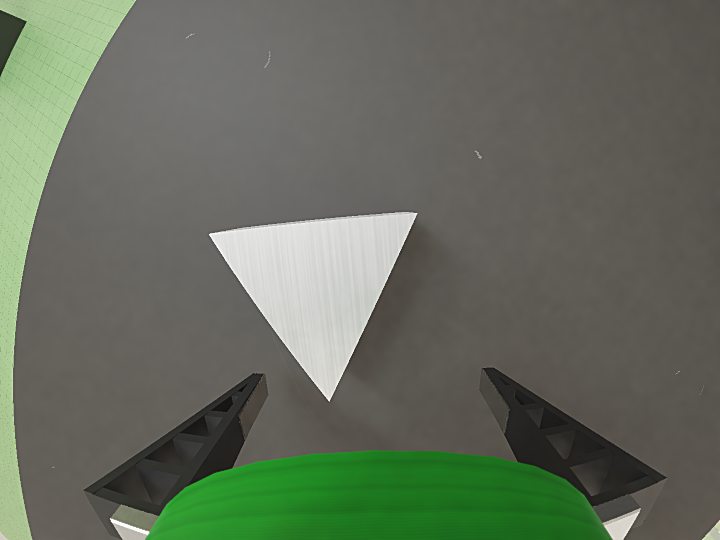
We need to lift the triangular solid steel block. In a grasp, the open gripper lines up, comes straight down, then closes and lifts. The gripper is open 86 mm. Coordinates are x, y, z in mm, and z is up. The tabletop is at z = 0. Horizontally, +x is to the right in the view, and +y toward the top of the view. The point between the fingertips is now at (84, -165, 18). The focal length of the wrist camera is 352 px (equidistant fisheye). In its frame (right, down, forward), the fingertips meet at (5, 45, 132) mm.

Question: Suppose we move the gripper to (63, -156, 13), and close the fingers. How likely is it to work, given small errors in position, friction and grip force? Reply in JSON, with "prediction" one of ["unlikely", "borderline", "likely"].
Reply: {"prediction": "borderline"}

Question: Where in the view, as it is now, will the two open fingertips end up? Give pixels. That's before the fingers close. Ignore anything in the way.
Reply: (221, 355) and (428, 355)

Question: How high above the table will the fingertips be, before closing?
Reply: 13 mm
